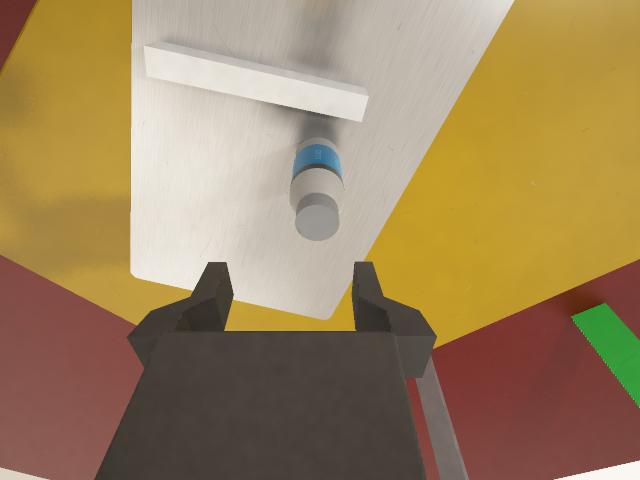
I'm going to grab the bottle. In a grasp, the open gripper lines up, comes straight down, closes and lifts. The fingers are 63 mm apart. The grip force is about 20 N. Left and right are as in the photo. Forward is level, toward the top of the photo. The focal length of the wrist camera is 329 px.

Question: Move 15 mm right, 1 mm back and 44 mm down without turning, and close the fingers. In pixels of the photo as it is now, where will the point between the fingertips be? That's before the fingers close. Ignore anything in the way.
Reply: (320, 229)

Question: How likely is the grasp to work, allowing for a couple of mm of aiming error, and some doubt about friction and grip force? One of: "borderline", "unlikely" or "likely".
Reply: unlikely
